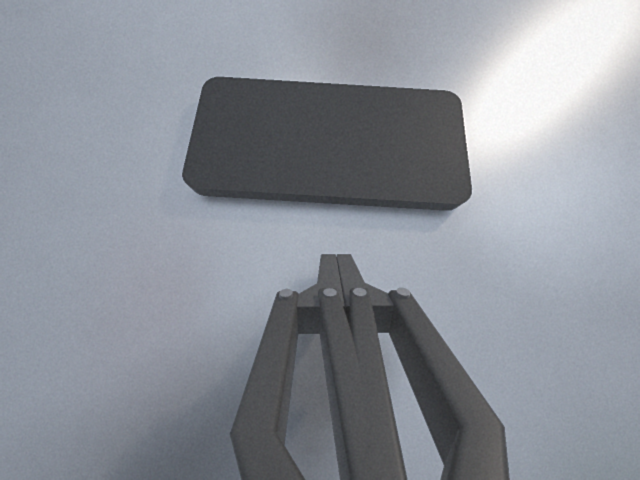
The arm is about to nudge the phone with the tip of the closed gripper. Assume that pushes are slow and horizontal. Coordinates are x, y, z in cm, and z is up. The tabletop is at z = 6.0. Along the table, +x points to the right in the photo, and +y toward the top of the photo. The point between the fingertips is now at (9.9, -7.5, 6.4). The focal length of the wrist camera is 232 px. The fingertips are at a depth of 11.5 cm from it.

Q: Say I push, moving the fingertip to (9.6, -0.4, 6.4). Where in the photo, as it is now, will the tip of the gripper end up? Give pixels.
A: (329, 142)

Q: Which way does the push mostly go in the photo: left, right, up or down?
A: up

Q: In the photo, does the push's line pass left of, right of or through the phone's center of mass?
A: Through it

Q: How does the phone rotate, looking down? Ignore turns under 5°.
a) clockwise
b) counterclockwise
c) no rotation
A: c
